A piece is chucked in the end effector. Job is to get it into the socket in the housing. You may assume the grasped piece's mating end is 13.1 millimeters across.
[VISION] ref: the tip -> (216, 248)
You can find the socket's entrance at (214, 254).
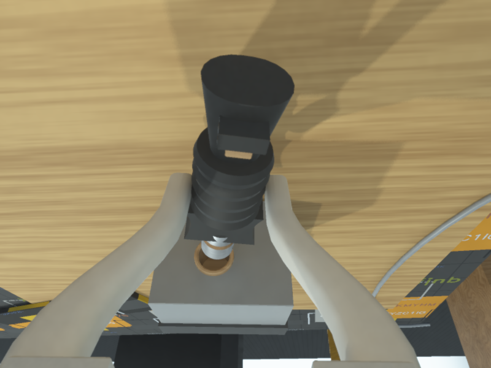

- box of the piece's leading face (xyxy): [204, 238, 228, 259]
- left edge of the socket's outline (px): (198, 256)
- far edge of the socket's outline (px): (212, 240)
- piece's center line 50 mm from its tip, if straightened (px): (208, 176)
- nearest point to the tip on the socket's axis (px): (212, 246)
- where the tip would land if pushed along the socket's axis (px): (217, 257)

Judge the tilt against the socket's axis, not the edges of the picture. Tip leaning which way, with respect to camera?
Toward the camera.

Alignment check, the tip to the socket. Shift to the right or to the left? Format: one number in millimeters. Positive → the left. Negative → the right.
1

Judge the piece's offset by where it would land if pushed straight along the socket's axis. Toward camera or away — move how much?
1 mm away from the camera.

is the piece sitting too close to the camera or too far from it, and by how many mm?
too close to the camera, 1 mm
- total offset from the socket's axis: 2 mm
